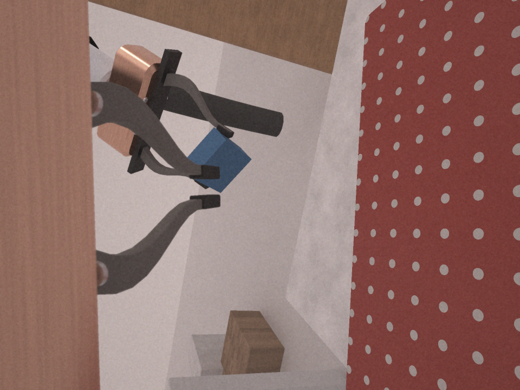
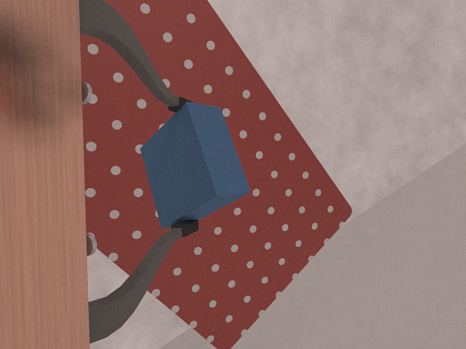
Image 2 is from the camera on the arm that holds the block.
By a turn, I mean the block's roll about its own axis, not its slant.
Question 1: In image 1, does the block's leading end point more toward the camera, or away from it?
Toward

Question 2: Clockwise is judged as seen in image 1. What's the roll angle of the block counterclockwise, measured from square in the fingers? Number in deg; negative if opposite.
-24

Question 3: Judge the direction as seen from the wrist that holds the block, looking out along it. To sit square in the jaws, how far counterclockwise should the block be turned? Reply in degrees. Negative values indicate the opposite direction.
-24
